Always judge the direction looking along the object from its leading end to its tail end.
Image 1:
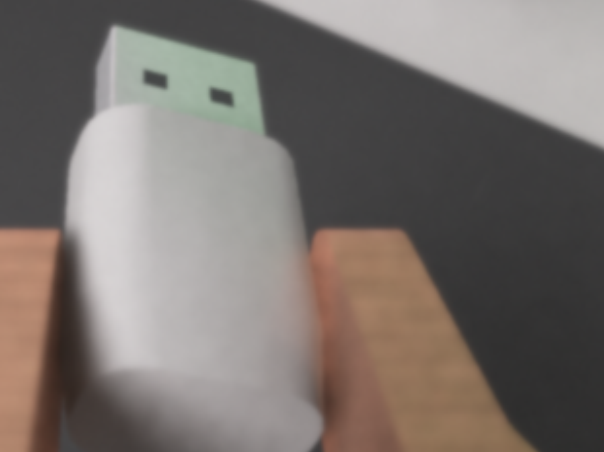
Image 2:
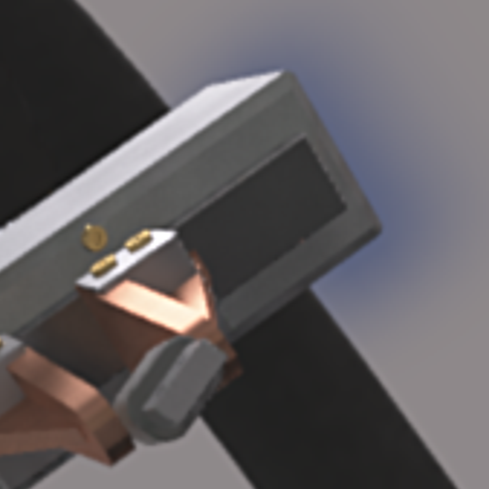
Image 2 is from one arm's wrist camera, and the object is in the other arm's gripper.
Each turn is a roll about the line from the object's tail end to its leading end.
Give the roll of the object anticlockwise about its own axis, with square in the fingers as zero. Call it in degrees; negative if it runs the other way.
18
